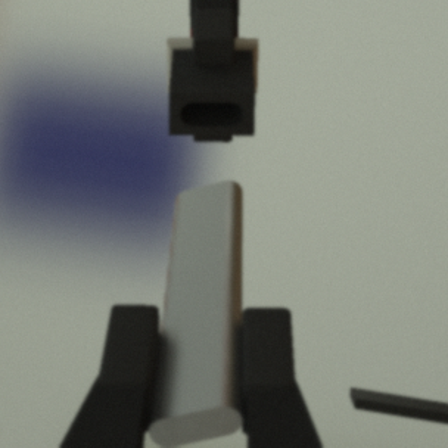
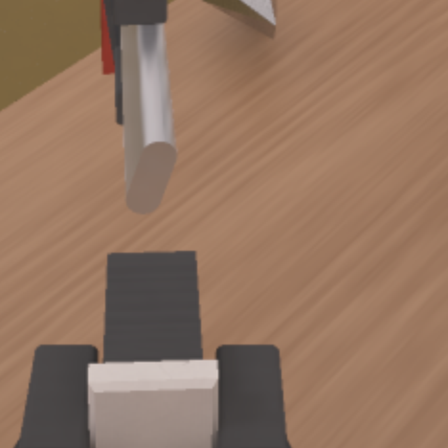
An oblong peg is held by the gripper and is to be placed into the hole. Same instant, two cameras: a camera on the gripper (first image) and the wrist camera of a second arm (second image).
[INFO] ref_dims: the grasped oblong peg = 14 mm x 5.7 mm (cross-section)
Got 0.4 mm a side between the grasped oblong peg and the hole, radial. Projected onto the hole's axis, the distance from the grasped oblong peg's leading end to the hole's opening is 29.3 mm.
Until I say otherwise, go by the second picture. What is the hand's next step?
Twist the oblong peg 18 degrees clockwise, as seen from its back end. Then slide it straight in.
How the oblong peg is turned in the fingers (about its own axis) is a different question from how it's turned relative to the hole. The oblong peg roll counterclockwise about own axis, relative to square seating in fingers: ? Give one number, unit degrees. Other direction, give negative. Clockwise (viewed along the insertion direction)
18
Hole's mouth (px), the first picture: (211, 114)
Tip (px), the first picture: (208, 197)
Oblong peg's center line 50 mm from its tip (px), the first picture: (196, 405)
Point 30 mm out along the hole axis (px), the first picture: (210, 199)
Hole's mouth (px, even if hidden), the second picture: (152, 313)
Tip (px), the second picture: (151, 178)
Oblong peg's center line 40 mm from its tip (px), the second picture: (142, 44)
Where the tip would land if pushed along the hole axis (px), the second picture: (152, 311)
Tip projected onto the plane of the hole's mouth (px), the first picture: (210, 114)
